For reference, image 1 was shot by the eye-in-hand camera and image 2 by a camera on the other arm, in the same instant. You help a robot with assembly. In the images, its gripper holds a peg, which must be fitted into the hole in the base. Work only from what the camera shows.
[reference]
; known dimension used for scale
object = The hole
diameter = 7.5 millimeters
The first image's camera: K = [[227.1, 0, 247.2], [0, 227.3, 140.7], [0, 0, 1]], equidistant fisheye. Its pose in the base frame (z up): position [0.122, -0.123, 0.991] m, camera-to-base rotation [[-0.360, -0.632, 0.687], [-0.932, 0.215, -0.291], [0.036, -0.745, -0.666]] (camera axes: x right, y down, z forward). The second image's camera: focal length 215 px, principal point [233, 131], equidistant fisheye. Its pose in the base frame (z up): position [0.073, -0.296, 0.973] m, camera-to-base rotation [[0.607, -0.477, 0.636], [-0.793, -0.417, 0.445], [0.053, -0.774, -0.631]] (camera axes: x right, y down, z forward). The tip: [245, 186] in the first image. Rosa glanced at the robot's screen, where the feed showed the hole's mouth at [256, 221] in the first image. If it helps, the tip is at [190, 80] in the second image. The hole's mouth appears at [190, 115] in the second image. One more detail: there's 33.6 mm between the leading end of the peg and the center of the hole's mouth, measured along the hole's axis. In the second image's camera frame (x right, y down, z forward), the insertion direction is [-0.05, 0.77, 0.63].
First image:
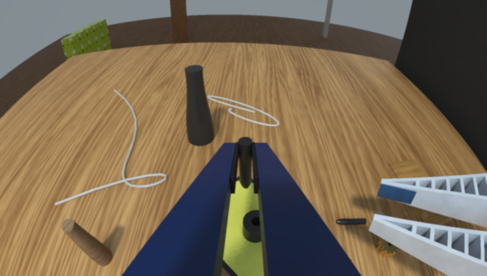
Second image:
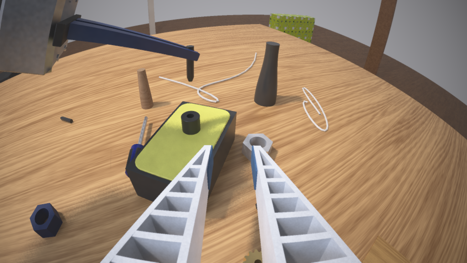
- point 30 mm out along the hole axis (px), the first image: [260, 197]
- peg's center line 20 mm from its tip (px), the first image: [245, 161]
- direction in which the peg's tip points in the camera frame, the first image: [0.00, 0.78, 0.63]
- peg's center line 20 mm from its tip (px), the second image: [190, 61]
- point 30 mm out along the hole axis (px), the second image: [188, 89]
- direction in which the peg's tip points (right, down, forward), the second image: [-0.07, 0.81, 0.59]
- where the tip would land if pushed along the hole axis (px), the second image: [192, 110]
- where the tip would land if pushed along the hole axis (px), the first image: [244, 214]
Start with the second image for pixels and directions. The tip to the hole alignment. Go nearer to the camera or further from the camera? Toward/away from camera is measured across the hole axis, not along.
nearer
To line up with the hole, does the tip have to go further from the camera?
no
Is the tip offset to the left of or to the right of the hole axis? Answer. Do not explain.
right
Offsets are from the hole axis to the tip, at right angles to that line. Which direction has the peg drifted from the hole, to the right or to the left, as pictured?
It has drifted to the right.
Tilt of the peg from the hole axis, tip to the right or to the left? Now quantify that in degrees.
1.8 degrees left
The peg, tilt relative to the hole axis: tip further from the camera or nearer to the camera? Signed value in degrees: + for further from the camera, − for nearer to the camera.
-2.9
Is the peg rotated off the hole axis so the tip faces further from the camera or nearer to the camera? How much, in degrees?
2.9 degrees nearer
